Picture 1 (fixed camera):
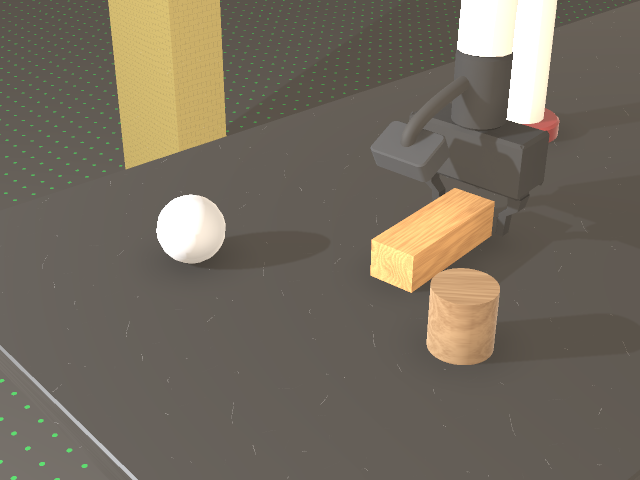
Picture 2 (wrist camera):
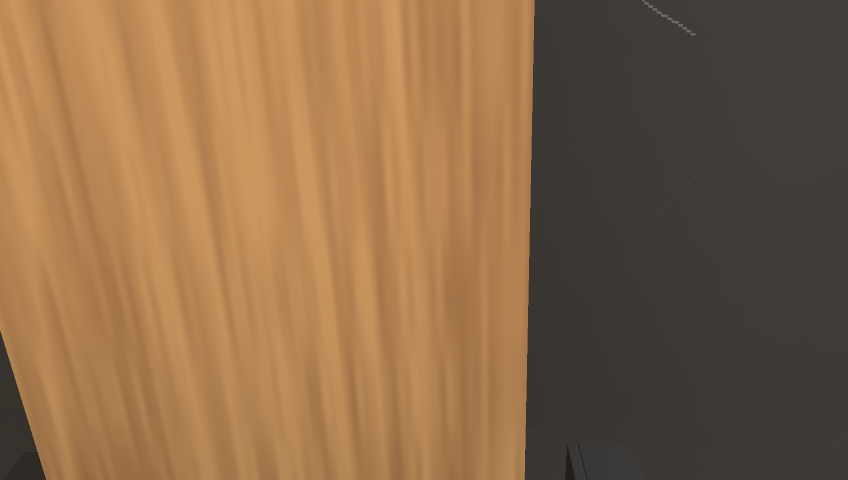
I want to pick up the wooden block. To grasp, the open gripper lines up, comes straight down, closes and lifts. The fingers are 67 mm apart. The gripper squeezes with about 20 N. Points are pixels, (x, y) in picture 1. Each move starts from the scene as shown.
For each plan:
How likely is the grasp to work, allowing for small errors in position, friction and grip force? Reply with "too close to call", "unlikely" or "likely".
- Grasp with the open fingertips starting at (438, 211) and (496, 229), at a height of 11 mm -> likely
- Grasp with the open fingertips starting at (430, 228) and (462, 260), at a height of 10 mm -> too close to call
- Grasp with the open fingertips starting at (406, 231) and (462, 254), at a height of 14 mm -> likely
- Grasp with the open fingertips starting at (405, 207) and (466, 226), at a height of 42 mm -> unlikely
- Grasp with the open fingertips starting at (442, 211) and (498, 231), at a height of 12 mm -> likely
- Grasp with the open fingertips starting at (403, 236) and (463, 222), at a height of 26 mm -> unlikely
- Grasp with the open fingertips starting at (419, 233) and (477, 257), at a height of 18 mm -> unlikely
